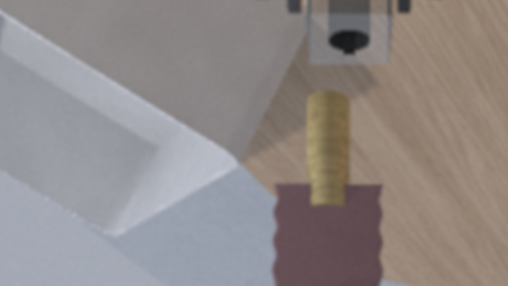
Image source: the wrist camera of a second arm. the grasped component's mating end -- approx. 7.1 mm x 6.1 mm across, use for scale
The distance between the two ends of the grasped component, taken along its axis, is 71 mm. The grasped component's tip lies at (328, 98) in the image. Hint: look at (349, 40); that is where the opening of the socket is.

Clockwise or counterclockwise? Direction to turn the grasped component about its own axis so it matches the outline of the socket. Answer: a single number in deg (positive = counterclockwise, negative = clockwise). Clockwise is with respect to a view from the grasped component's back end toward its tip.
+1

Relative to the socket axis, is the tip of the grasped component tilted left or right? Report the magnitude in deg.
0°

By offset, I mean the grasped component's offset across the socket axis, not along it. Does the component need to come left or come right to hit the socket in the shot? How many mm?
Right, 2.9 mm

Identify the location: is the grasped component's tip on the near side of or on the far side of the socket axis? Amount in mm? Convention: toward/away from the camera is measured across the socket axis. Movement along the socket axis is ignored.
0.9 mm to the far side

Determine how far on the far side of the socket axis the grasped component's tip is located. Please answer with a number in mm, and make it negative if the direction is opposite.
+0.9

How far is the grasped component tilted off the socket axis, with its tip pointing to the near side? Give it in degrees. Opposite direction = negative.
+3

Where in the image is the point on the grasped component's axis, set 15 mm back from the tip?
(327, 198)

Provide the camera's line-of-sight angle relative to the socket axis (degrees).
58

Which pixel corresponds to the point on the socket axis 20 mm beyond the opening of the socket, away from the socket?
(349, 165)

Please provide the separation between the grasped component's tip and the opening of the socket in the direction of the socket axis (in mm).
9.3

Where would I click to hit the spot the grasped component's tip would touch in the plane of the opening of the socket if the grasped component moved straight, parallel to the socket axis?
(329, 43)

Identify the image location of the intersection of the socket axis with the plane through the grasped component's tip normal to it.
(349, 96)
